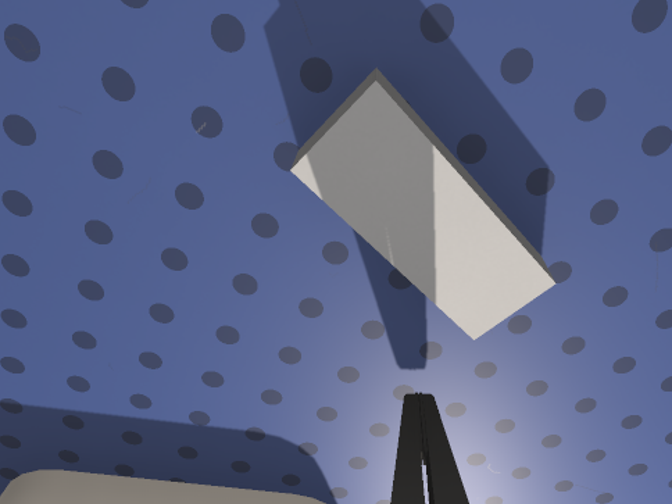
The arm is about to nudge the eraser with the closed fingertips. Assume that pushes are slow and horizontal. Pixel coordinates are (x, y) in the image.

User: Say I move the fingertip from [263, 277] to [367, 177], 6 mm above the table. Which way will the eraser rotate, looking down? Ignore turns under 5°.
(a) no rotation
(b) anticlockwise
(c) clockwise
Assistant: c
